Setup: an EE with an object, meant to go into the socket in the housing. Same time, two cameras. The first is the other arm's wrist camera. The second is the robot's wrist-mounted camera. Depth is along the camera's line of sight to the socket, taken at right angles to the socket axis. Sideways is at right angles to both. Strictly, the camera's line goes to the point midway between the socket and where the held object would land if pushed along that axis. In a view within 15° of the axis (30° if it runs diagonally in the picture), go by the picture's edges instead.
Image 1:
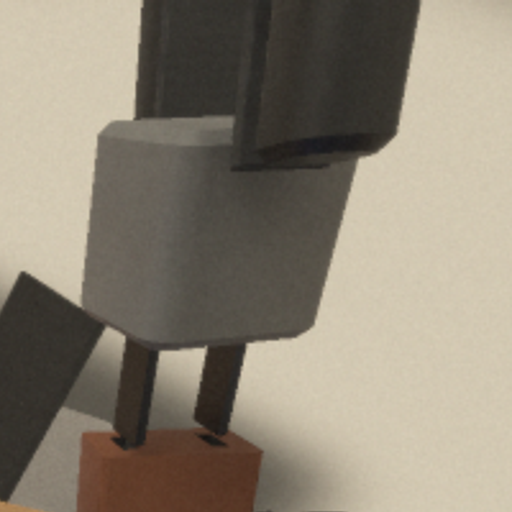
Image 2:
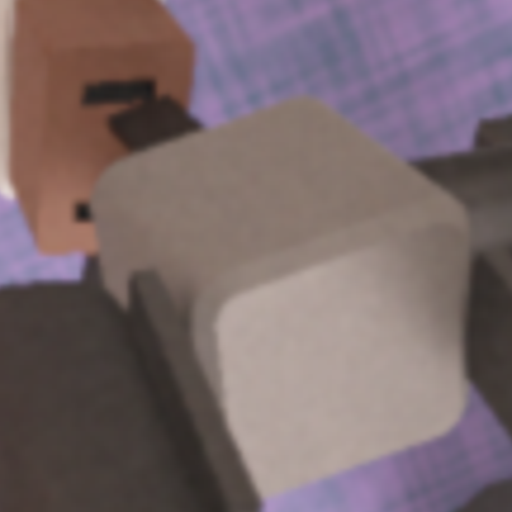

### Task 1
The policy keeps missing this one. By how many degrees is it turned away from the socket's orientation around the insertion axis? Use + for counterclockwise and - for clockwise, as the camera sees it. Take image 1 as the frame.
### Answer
13°
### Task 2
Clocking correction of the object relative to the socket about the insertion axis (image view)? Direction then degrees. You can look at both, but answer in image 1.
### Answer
CW 13 deg
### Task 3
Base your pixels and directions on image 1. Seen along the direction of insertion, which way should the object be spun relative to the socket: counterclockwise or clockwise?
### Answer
It should be spun clockwise.
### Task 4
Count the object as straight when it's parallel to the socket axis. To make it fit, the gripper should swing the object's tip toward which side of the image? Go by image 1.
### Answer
Right
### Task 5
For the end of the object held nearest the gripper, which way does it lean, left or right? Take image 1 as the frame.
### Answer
right
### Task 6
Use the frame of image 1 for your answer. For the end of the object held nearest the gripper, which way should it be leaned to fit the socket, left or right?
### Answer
left
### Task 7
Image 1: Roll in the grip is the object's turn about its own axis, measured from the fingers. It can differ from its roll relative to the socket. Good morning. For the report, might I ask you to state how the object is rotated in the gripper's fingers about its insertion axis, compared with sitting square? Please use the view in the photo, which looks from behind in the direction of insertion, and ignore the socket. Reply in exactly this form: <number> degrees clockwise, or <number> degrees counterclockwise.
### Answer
13 degrees counterclockwise
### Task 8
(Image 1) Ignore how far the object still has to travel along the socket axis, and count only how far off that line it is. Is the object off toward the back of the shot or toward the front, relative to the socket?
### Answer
Toward the front
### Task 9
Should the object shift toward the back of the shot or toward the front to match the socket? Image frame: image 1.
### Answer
Toward the back
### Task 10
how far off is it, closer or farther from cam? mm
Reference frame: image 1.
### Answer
closer, 2.8 mm
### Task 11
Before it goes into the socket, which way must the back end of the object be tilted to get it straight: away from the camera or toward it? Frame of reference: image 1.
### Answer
The back end must be tilted 8° away from the camera.
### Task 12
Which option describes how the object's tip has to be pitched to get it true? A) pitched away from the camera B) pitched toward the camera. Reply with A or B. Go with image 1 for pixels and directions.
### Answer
B
